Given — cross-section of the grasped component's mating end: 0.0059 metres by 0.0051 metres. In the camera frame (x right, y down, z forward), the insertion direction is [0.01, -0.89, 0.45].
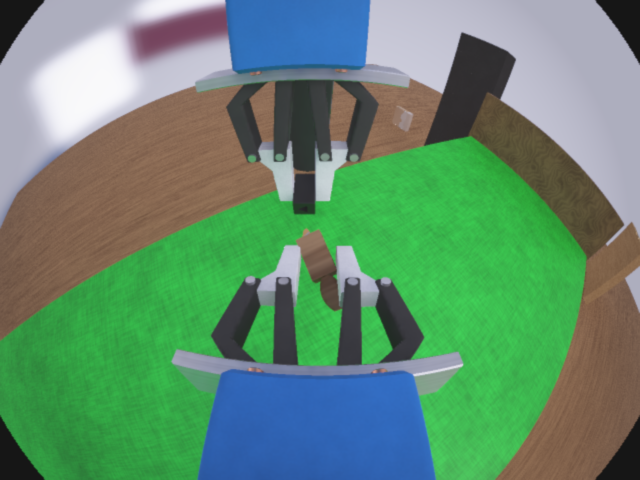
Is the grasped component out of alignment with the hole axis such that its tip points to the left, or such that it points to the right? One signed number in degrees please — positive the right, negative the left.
-22

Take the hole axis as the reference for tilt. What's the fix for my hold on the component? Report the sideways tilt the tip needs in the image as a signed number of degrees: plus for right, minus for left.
22°

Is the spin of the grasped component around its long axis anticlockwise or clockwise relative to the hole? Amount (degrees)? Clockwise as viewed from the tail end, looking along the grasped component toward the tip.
Unclear from this view: somewhere between 12° clockwise and 30° anticlockwise. I'd look again from closer, or from another side.

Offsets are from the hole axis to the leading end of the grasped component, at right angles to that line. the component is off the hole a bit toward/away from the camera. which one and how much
away, 3.0 mm

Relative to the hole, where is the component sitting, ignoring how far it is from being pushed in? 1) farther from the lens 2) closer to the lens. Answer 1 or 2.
1

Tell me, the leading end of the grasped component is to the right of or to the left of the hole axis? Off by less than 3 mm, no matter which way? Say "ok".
ok

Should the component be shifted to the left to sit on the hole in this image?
Yes
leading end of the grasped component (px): x=305, y=229
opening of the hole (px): x=304, y=209
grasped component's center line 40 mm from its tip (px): x=332, y=292
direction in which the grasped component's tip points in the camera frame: [-0.37, -0.84, 0.40]
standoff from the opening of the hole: 12.2 mm
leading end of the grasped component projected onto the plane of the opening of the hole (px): x=306, y=212
